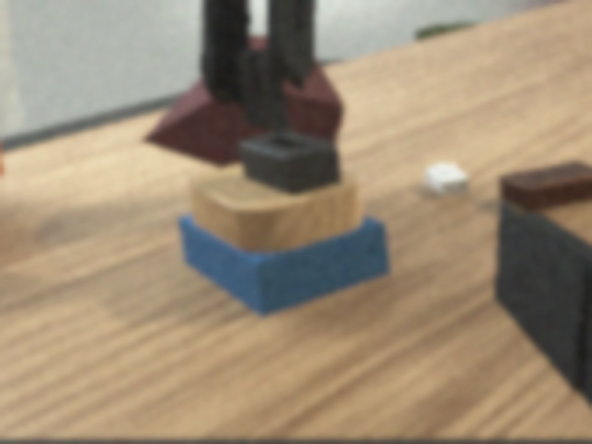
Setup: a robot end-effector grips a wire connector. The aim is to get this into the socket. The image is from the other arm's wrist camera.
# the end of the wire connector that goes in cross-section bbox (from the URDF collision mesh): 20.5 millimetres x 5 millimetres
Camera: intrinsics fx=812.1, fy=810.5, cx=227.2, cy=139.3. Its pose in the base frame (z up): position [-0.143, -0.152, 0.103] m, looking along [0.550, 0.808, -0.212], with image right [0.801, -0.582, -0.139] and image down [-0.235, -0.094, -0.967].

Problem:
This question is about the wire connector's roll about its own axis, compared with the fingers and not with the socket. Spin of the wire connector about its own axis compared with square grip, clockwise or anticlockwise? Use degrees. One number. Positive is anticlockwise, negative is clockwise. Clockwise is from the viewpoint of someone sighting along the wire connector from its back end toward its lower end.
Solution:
-31

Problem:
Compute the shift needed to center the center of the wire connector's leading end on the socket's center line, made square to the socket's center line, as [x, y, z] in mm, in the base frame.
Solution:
[1.5, -7.6, 0.0]
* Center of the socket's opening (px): [286, 142]
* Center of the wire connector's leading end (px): [266, 126]
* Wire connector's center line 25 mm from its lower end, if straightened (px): [256, 51]

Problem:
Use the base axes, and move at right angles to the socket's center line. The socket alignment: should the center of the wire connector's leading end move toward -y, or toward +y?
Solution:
-y

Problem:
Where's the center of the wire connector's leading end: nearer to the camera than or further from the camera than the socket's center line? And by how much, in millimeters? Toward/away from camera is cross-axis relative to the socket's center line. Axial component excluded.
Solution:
Unclear from this view: somewhere between 13.0 mm nearer and 8.0 mm further. I'd look again from closer, or from another side.

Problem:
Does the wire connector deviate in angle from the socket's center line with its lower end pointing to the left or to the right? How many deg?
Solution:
Left, 1°
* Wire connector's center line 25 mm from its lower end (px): [257, 51]

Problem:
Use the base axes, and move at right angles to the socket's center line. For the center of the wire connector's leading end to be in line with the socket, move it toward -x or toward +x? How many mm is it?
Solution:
+x, 1.5 mm
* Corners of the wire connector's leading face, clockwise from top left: [244, 123], [257, 120], [288, 129], [275, 133]
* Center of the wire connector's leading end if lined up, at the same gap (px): [284, 127]

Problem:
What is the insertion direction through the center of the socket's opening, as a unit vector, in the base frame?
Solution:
[0.00, 0.00, -1.00]
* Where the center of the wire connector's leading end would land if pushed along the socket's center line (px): [268, 141]
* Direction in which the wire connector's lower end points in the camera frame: [0.12, 0.96, 0.24]

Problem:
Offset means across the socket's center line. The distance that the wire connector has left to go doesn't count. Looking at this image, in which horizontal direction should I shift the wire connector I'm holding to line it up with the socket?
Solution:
To the right.

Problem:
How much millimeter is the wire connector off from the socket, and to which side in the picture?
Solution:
5.9 mm to the left
